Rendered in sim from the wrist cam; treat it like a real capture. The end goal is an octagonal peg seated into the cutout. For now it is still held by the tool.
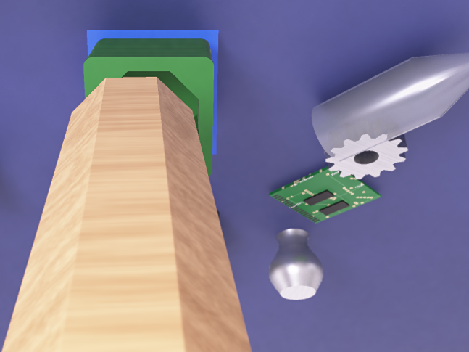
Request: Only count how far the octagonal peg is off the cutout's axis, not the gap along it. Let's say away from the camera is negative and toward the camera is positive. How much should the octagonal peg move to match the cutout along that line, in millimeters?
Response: -8 mm
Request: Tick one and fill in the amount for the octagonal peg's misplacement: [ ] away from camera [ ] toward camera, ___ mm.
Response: Toward camera, 8 mm
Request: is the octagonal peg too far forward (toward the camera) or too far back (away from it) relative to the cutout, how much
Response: too far forward, 8 mm
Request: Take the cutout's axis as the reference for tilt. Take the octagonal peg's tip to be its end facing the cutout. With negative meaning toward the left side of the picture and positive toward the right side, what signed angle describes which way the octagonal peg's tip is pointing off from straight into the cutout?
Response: -4°
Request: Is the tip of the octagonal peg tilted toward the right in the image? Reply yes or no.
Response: no
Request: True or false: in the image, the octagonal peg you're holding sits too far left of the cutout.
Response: True
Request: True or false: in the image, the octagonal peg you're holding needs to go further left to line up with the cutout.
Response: False
